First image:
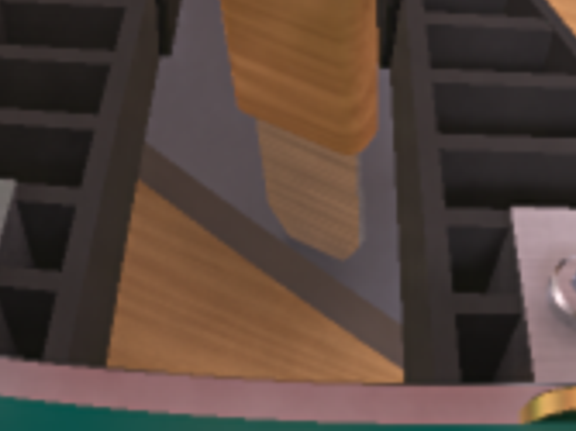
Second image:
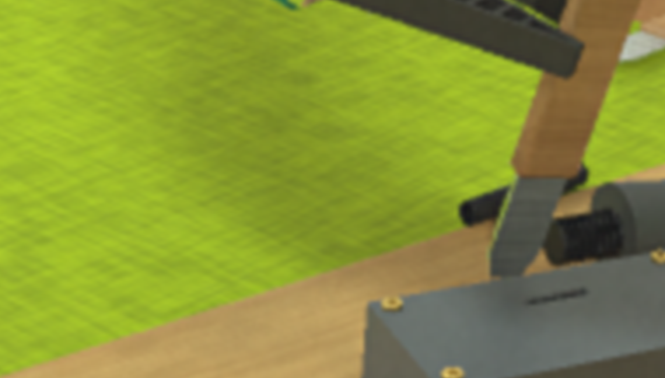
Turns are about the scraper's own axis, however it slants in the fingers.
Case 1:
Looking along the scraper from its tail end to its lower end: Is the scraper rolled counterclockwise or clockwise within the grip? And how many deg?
clockwise, 29.6 degrees
